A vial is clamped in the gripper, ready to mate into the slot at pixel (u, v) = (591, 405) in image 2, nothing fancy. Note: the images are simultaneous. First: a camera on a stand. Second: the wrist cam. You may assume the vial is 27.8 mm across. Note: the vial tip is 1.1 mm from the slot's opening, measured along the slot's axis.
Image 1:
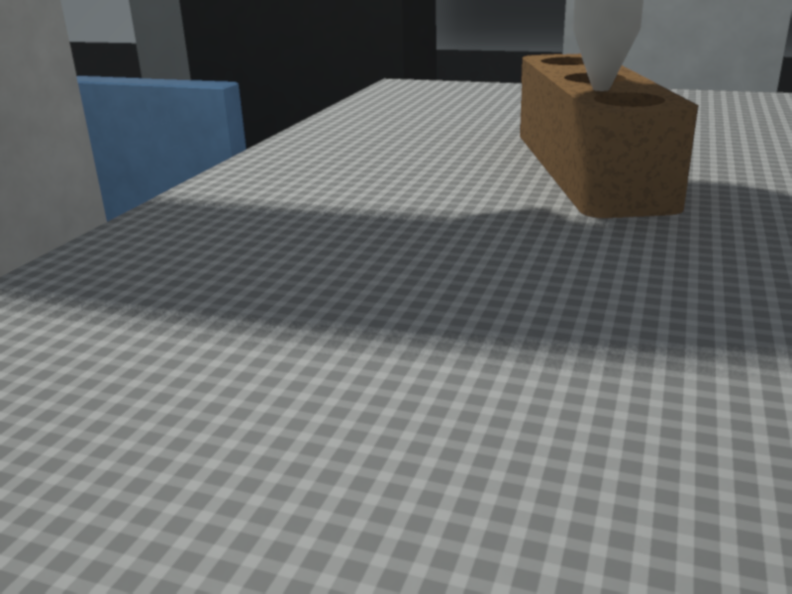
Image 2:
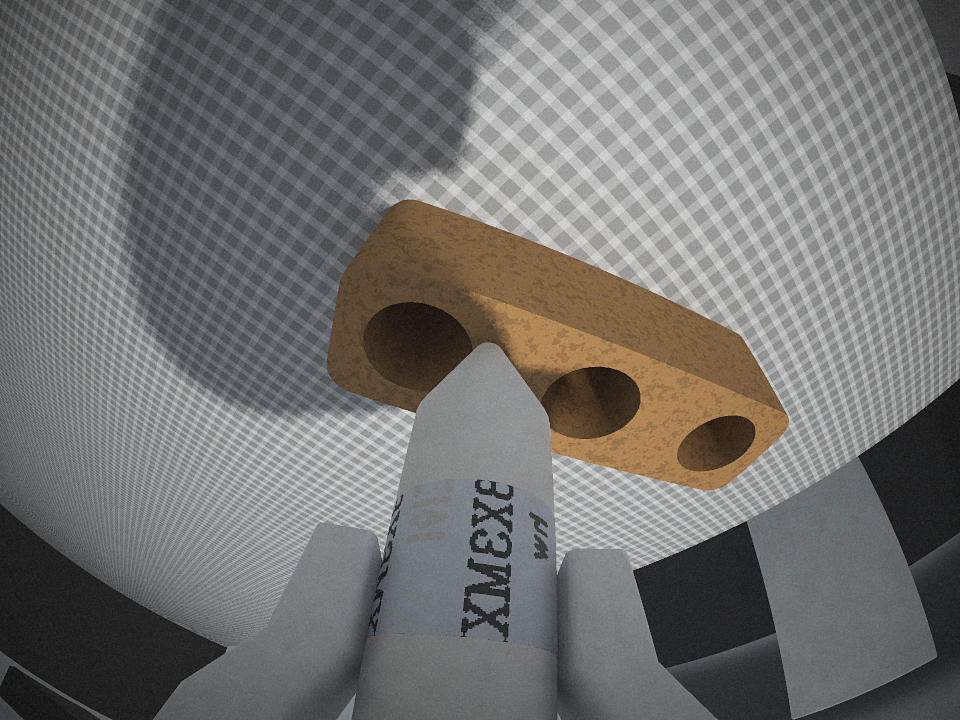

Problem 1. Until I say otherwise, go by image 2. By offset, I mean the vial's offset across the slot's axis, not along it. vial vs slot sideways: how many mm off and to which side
26.1 mm, left
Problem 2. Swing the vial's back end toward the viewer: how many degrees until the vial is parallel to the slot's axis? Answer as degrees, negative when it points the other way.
0
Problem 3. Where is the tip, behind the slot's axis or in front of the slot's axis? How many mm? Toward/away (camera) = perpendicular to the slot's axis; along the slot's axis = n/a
21.9 mm in front
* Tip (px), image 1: (600, 89)
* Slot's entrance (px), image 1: (594, 77)
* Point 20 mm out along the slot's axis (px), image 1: (598, 33)
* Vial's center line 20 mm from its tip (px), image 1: (605, 41)
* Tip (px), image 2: (488, 353)
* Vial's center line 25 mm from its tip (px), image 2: (481, 429)
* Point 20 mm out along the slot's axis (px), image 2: (599, 462)
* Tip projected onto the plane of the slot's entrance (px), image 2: (488, 350)
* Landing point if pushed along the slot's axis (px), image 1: (600, 91)
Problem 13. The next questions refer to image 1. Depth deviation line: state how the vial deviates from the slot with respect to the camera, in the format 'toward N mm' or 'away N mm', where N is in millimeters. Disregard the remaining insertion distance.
toward 33.9 mm
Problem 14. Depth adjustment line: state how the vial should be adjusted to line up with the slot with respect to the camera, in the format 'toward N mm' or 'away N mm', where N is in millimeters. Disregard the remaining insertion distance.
away 33.9 mm
